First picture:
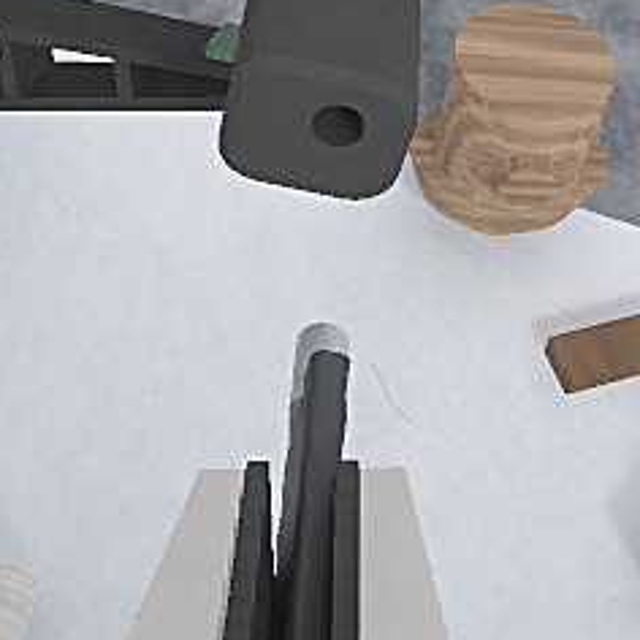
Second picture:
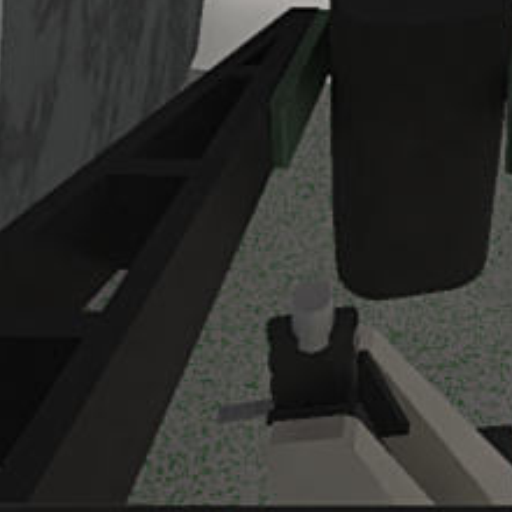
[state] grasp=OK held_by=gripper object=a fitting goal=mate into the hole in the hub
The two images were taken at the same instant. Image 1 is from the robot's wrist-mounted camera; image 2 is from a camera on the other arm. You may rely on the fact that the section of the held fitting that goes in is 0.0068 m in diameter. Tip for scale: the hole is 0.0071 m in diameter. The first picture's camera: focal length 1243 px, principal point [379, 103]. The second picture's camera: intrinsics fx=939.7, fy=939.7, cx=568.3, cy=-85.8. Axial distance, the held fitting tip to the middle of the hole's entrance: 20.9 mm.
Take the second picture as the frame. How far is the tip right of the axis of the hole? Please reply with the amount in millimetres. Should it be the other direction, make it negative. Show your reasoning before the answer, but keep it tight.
Tip at [312, 295], hole at [424, 216]
Gap along the axis ≈ 20.9 mm
Pushed straight in, it lands at [309, 212]
Its miss has a component of 115.5 px left
Scale that way ≈ 6.52 px/mm
Offset = 115.5 / 6.52 = 17.7 mm
=> -17.7
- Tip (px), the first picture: [323, 340]
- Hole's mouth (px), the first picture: [338, 126]
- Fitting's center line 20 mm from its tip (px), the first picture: [311, 476]
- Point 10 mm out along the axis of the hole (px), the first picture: [333, 177]
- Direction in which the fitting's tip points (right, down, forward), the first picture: [0.03, -0.63, 0.77]
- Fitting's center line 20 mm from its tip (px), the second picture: [313, 363]
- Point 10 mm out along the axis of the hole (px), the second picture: [422, 257]
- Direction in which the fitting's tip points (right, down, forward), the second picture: [0.13, -0.83, -0.54]
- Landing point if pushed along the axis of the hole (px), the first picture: [333, 223]
